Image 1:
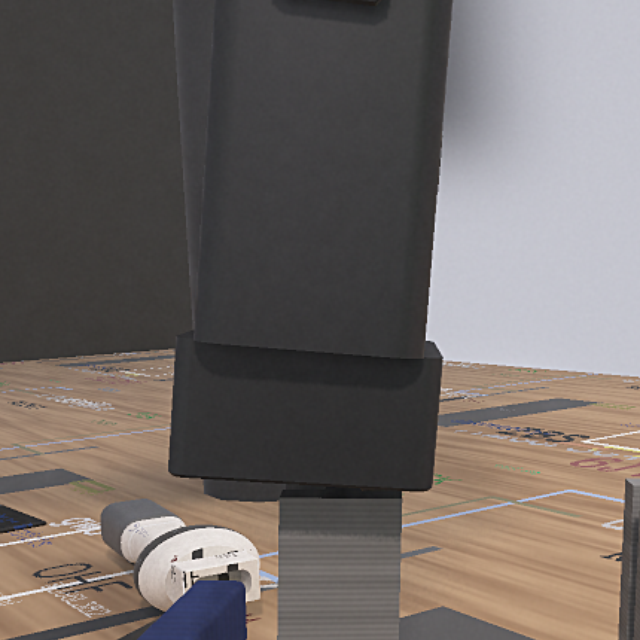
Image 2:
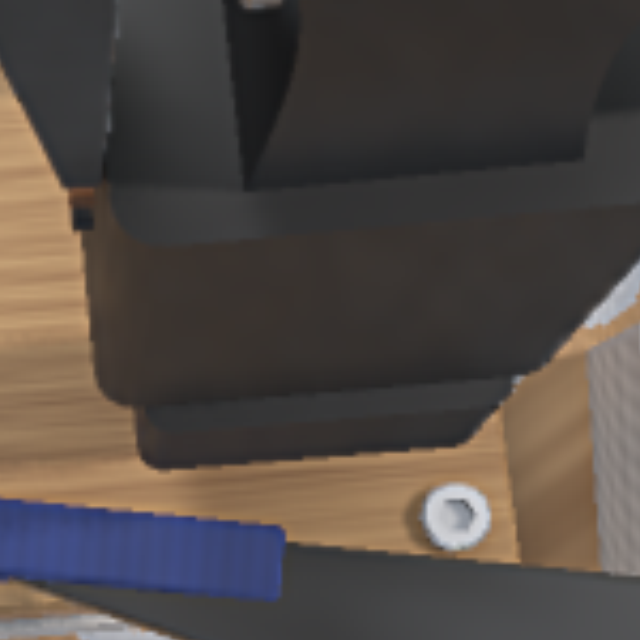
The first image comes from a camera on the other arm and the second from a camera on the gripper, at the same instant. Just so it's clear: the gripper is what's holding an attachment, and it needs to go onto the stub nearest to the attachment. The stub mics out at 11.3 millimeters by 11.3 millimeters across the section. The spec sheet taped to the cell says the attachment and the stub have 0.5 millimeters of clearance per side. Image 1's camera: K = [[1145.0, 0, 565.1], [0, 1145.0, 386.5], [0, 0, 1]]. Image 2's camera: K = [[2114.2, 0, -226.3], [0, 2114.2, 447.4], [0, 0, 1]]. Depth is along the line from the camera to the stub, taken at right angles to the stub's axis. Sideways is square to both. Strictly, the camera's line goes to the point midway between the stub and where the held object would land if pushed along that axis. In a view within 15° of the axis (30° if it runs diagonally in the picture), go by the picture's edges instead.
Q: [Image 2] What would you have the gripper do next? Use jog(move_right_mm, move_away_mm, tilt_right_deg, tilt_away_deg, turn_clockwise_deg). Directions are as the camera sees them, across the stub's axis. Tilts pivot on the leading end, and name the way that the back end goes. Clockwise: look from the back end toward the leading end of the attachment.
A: jog(-1.5, 2.9, 2, -3, 0)
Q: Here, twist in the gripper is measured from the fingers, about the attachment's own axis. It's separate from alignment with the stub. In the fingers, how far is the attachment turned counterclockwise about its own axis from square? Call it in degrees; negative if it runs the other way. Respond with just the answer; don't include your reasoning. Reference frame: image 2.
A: 0.0
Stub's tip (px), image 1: [343, 486]
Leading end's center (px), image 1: [309, 462]
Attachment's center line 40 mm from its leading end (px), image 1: [339, 43]
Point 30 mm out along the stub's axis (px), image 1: [349, 175]
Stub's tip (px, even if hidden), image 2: [282, 263]
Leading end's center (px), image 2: [289, 300]
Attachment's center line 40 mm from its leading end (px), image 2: [376, 80]
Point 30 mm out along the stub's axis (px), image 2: [343, 132]
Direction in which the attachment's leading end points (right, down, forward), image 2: [0.12, 0.22, 0.97]
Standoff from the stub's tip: 2 mm
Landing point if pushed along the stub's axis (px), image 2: [285, 307]
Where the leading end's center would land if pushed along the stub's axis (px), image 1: [309, 485]
